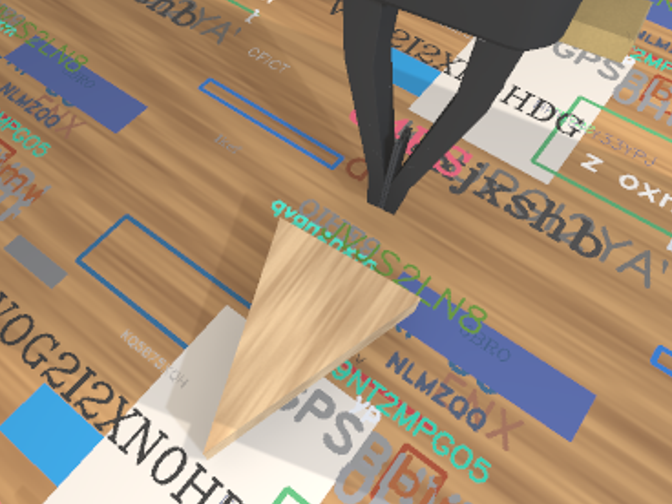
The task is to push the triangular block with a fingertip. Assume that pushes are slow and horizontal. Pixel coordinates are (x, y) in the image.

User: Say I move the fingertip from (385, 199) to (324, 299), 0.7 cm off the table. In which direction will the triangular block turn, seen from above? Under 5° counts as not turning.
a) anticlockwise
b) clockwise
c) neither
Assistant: c
